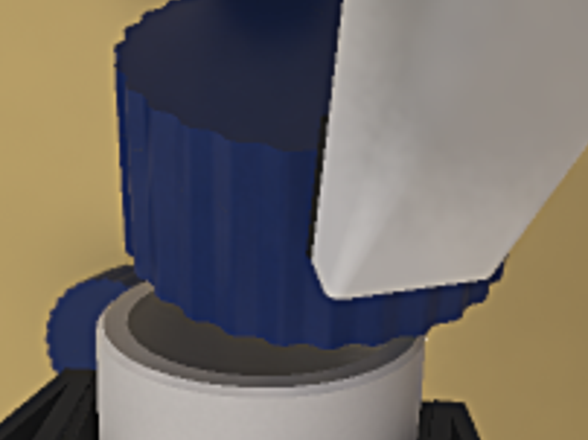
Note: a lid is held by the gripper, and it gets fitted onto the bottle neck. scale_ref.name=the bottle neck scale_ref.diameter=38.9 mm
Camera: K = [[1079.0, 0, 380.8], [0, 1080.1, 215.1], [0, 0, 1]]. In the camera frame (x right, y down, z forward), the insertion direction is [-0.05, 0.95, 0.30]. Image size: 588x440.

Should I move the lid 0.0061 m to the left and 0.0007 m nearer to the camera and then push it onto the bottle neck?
No. Tilt the lid's rear end 14° further from the camera, pivoting on its leading end. Then make that move, and guide it straight on.
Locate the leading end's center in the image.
(318, 228)
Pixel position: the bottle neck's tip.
(264, 316)
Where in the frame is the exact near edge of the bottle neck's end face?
(257, 387)
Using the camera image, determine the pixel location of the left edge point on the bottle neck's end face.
(105, 312)
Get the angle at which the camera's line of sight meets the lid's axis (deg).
57°
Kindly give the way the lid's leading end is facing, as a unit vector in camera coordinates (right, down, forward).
[-0.08, 0.85, 0.53]
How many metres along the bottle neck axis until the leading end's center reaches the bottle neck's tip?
0.0111 m
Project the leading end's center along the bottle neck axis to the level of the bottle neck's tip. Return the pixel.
(315, 315)
